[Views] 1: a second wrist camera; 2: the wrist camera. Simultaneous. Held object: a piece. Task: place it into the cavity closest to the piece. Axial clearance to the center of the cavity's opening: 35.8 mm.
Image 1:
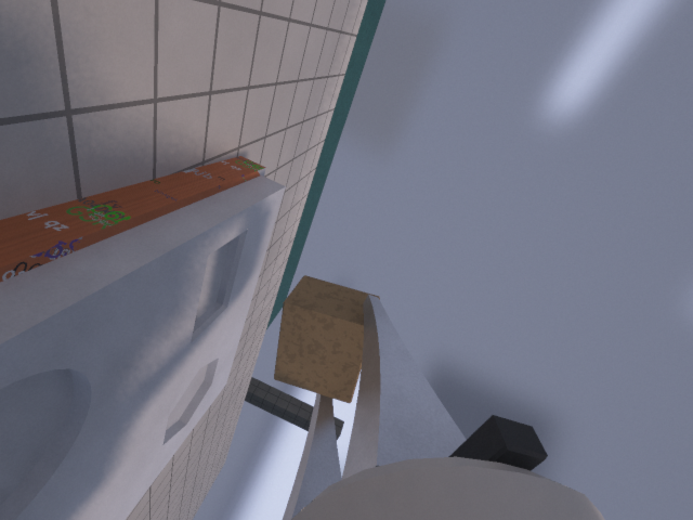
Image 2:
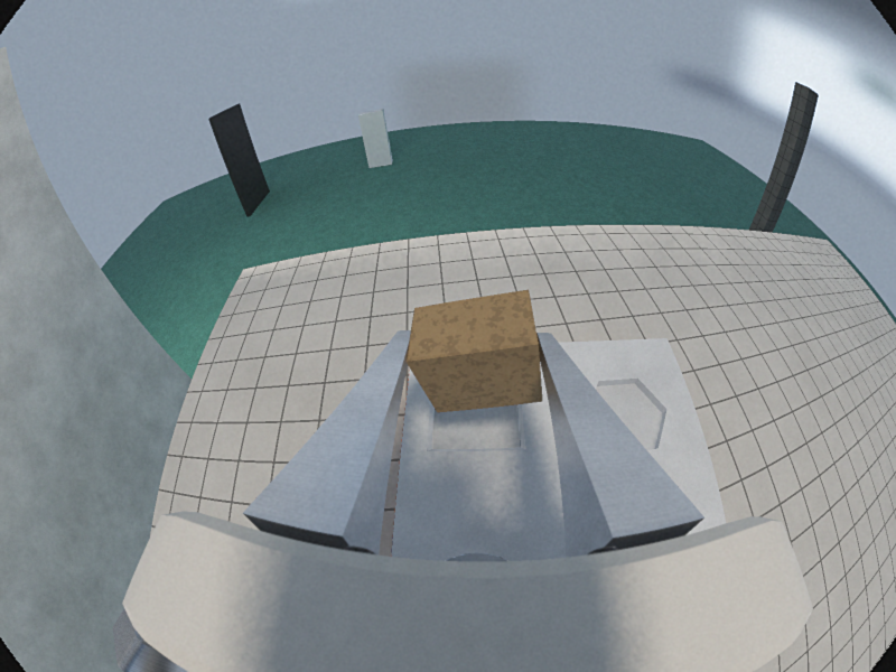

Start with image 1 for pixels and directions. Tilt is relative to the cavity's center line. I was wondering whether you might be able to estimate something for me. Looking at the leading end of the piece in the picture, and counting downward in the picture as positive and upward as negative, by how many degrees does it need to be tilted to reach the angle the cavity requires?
-8°

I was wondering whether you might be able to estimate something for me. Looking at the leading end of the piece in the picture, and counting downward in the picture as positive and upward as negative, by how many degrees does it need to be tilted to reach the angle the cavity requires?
-8°

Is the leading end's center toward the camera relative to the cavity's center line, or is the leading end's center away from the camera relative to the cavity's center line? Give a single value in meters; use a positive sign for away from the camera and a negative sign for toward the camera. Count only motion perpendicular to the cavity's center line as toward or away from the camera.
0.005

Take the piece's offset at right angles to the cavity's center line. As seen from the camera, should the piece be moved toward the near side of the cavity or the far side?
near

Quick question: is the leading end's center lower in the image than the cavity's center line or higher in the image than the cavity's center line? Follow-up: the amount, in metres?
lower, 0.003 m

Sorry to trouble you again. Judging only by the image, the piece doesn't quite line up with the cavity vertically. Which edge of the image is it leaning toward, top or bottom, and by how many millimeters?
Bottom, 3 mm

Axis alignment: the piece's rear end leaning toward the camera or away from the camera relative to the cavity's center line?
toward

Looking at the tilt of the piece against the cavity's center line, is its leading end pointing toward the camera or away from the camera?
away

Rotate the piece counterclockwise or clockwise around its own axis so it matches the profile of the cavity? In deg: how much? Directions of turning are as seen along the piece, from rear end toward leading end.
counterclockwise, 1°
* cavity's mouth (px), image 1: [219, 285]
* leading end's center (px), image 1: [288, 326]
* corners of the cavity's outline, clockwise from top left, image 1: [210, 257], [244, 234], [226, 306], [193, 337]
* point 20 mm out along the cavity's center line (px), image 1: [259, 304]
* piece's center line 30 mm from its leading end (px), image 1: [350, 345]
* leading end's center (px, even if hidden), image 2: [488, 382]
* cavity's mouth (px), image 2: [476, 423]
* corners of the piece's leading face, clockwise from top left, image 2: [442, 365], [534, 353], [540, 401], [439, 411]
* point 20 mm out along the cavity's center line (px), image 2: [475, 404]
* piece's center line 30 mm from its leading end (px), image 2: [474, 336]
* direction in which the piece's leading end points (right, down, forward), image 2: [0.26, 0.64, 0.72]
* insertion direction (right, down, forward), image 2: [0.08, 0.65, 0.76]
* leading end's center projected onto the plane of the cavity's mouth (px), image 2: [487, 419]
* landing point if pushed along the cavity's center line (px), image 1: [219, 293]

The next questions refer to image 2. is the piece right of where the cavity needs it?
yes

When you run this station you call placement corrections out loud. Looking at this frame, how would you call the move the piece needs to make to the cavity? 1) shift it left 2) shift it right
1
